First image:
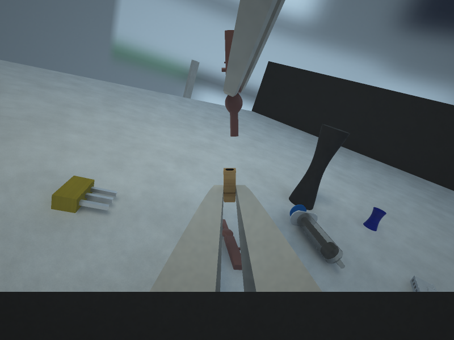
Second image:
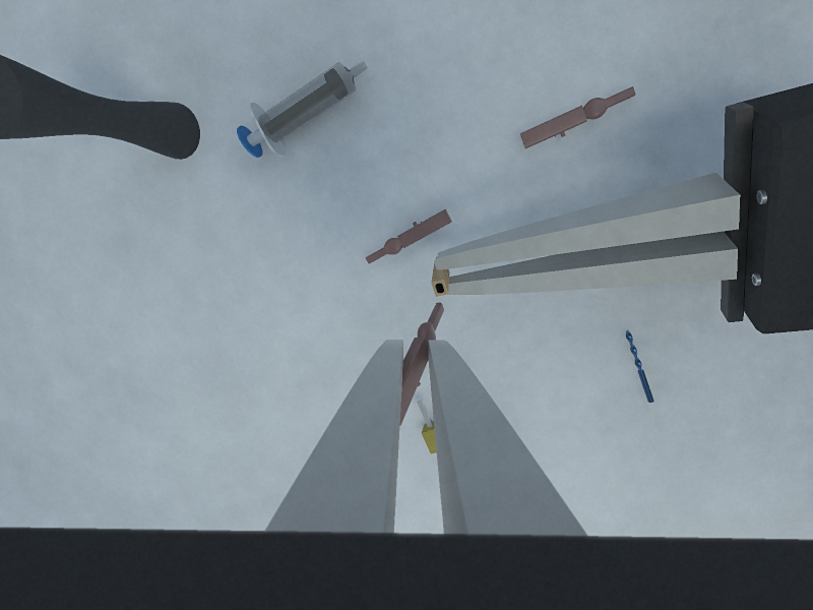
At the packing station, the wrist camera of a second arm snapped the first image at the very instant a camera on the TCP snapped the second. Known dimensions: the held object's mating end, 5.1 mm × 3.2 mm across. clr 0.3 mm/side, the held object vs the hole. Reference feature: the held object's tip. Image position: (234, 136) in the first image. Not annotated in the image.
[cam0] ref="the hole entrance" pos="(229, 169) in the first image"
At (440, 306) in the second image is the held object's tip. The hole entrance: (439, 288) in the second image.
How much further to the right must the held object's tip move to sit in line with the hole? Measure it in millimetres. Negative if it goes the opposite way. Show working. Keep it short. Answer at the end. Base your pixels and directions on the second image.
Tip at (440, 306), hole at (439, 288)
Gap along the axis ≈ 23.4 mm
Pushed straight in, it lands at (442, 282)
Its miss has a component of 2.1 px to the right
Scale that way ≈ 2.05 px/mm
Offset = 2.1 / 2.05 = 1.0 mm
=> -1.0
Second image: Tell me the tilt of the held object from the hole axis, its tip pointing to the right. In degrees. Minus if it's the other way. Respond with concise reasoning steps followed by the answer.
Tip at (440, 306)
30 mm back along its center line: (420, 351)
If it were straight, that would be at (436, 347)
The difference has a component of 15.6 px to the left
At about 2.61 px/mm, that's 15.6 / 2.61 = 6.0 mm
Its rear end leans asin(6.0 / 30) = 12° that way, so its tip points to the right
=> 12
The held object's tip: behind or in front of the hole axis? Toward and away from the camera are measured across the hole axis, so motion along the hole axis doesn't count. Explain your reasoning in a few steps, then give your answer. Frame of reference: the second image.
The second image: tip at (440, 306), hole at (439, 288)
The first image: tip at (234, 136), hole at (229, 169)
Let g be the gap along the axis, d the offset away from the second image's camera, and s the offset to the right in the second image
s ≈ 1.0 mm
In the second image it looks 8.2 mm out along the axis: 0.48 g + 0.88 d = 8.2
In the first image it looks 21.2 mm out along the axis: 0.94 g + 0.12 d - 0.33 s = 21.2
Solving: g = 23.3 mm, d = -3.4 mm
=> in front
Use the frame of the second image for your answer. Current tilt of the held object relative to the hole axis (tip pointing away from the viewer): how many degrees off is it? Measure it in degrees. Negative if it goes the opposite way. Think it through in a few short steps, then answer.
Tip at (440, 306)
30 mm back along its center line: (420, 351)
If it were straight, that would be at (436, 347)
The difference has a component of 6.5 px away from the viewer
At about 2.08 px/mm, that's 6.5 / 2.08 = 3.1 mm
Its rear end leans asin(3.1 / 30) = 6° that way, so its tip points toward the viewer
=> -6
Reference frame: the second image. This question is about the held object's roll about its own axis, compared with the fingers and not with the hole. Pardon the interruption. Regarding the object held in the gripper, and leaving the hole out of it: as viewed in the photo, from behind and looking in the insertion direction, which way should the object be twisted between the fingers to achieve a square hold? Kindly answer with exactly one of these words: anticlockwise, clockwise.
clockwise
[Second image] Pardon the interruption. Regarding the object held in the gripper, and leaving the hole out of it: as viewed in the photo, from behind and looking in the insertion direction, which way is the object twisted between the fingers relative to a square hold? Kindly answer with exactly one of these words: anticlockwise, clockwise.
anticlockwise
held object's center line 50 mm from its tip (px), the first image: (232, 54)
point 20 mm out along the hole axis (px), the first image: (229, 140)
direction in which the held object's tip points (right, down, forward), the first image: [0.02, 0.99, 0.13]
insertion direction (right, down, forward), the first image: [0.00, 0.94, 0.35]
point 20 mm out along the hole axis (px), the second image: (437, 309)
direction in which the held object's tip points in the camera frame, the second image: [0.32, -0.57, 0.76]
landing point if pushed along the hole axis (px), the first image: (234, 170)
